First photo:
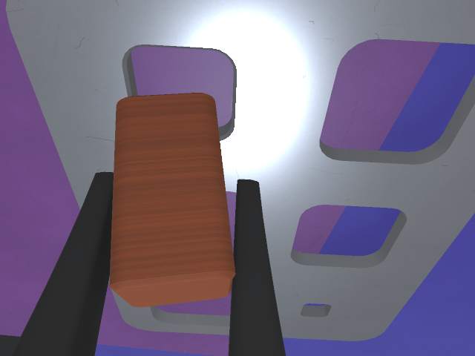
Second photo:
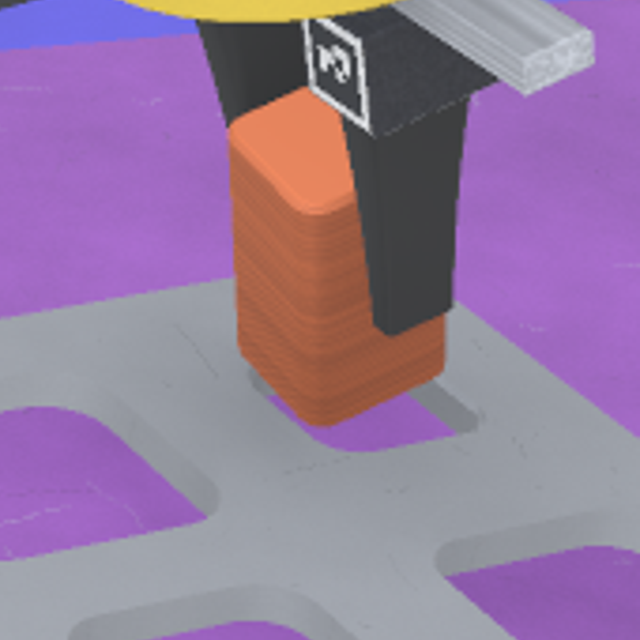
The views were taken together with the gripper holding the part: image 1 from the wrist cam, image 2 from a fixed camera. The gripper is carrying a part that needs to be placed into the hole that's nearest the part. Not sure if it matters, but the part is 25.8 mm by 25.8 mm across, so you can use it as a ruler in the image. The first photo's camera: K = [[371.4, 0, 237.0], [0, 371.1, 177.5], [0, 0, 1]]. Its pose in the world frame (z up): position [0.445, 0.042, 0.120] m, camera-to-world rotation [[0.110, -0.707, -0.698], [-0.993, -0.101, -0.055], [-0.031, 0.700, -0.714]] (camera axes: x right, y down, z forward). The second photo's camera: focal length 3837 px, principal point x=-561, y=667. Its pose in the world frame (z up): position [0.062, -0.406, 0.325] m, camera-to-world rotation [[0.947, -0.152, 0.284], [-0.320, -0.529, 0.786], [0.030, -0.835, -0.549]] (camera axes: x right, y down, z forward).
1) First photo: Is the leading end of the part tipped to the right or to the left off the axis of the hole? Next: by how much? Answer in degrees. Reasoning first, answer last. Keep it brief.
Leading end at x=169, y=121
30 mm back along its center line: x=174, y=219
If it were straight, that would be at x=148, y=199
The difference has a component of 30.8 px to the right
At about 4.27 px/mm, that's 30.8 / 4.27 = 7.2 mm
Its tail end leans asin(7.2 / 30) = 14° that way, so its leading end points to the left
Final answer: 14° left
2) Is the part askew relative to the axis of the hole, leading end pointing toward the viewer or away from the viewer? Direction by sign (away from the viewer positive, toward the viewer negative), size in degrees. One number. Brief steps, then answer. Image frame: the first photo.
If it were straight, the part would be seen about 38° from end-on
It's seen about 53° from end-on
Its tail end leans 53 - 38 = 15° away from the viewer, so its leading end points toward the viewer
Final answer: -15
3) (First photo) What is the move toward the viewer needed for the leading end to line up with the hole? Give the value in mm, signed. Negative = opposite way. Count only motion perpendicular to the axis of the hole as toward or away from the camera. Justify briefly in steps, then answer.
The first photo: leading end at x=169, y=121, hole at x=181, y=98
The second photo: leading end at x=340, y=358, hole at x=365, y=396
Let g be the gap along the axis, d the offset away from the first photo's camera, and s the offset to the right in the first photo
s ≈ -1.6 mm
In the first photo it looks 7.2 mm out along the axis: 0.56 g + 0.83 d + 0.01 s = 7.2
In the second photo it looks 5.2 mm out along the axis: 0.88 g - 0.18 d - 0.43 s = 5.2
Solving: g = 6.1 mm, d = 4.6 mm
Final answer: 4.6
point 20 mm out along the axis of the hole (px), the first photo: x=170, y=141
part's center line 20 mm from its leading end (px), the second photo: x=338, y=268
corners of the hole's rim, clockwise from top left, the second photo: x=237, y=368, x=389, y=340, x=495, y=423, x=339, y=454
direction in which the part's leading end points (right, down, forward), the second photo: [0.19, 0.64, 0.74]
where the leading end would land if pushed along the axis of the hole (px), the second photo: x=334, y=392
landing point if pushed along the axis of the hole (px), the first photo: x=173, y=109
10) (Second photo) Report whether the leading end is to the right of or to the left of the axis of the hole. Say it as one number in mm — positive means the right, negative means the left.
-4.8
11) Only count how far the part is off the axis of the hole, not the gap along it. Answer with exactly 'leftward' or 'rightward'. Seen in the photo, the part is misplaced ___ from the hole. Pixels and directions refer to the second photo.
leftward
